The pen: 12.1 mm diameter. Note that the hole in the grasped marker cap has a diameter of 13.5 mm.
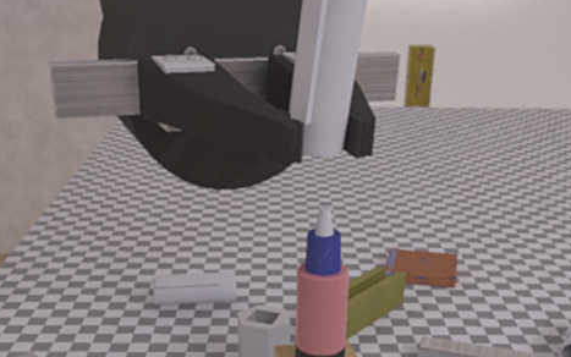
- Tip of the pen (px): (324, 208)
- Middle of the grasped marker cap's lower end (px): (313, 146)
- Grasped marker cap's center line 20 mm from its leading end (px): (323, 78)
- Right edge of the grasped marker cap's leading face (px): (342, 149)
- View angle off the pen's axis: 72°
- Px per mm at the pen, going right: 3.1
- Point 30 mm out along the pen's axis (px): (328, 111)
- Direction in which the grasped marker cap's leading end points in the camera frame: [-0.12, 0.79, 0.60]
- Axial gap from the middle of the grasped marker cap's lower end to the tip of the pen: 21.0 mm
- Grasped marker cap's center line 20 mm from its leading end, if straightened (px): (315, 75)
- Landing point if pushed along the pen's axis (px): (312, 213)
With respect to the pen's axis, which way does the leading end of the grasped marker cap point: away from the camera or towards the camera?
Away
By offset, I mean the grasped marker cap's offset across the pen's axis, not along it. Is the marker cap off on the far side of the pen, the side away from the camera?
No
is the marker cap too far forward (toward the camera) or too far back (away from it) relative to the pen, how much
too far forward, 5.6 mm
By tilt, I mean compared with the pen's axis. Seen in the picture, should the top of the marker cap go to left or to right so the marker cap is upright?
left
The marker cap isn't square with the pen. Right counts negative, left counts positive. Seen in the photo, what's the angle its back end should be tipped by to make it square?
7°
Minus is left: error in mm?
-4.0 mm
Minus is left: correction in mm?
4.0 mm
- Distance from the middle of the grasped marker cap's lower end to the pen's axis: 6.9 mm
